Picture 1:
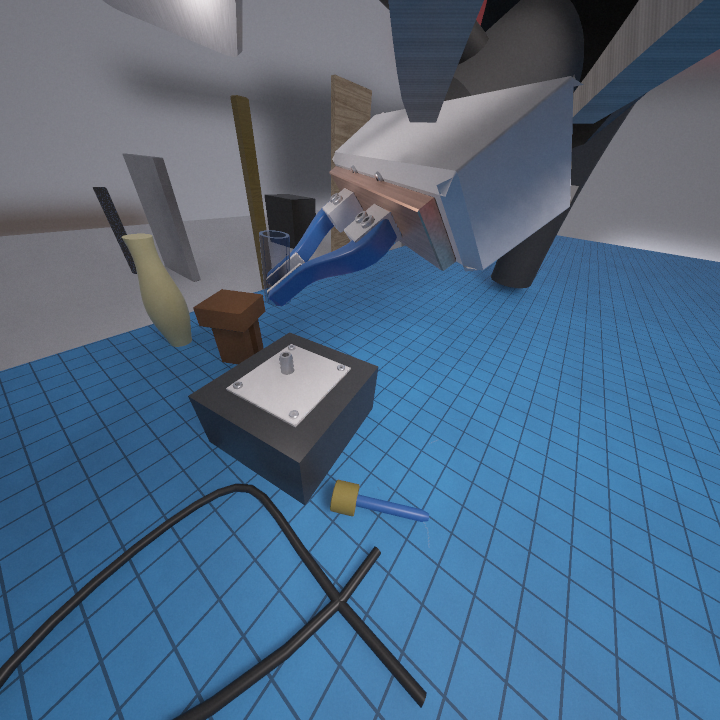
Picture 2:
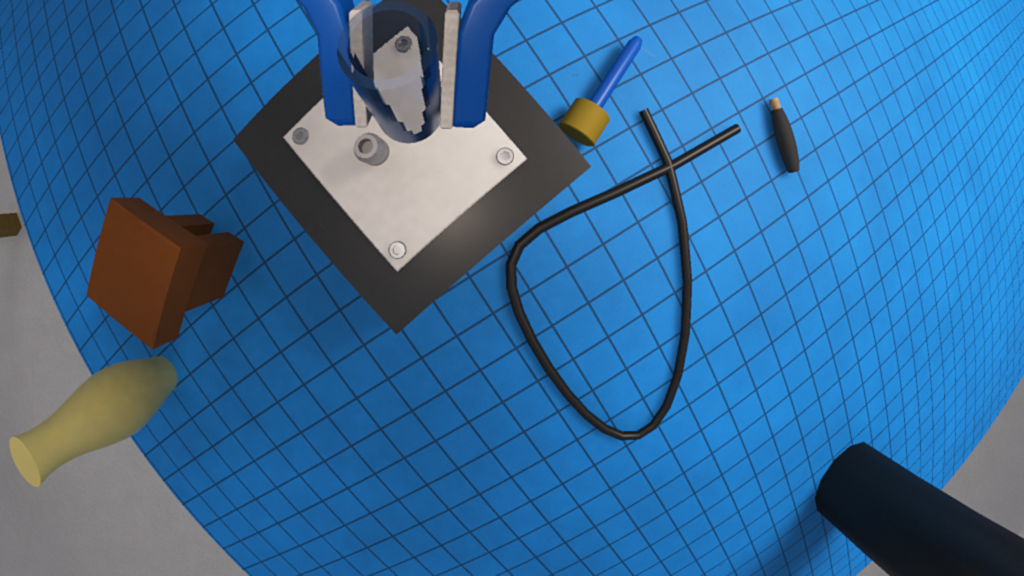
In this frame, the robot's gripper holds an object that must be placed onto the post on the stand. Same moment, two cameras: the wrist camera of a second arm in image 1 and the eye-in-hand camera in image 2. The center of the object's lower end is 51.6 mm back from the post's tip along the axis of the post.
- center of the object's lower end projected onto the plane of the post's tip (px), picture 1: [288, 374]
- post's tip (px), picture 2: [365, 146]
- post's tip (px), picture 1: [285, 354]
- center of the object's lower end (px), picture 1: [278, 300]
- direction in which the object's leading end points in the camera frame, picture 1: [-0.14, 0.78, 0.61]
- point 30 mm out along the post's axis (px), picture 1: [280, 317]
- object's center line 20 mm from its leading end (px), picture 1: [276, 262]
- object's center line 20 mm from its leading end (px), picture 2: [397, 77]
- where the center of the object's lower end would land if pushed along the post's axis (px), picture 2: [434, 147]
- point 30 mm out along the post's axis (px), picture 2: [337, 129]
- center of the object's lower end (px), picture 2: [410, 111]
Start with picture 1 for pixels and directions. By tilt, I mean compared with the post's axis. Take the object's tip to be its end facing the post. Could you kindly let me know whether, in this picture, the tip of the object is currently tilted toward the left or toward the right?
The tip is tilted toward the left.
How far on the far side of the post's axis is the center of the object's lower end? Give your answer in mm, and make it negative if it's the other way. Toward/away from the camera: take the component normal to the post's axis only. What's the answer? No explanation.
-22.0
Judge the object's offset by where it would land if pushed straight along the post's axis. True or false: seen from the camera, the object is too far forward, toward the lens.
True
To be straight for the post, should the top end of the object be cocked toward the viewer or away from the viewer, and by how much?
Away from the viewer, 2.3°
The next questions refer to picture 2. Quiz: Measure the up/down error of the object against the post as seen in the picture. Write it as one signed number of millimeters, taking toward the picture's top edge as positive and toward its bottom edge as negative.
-1.5 mm
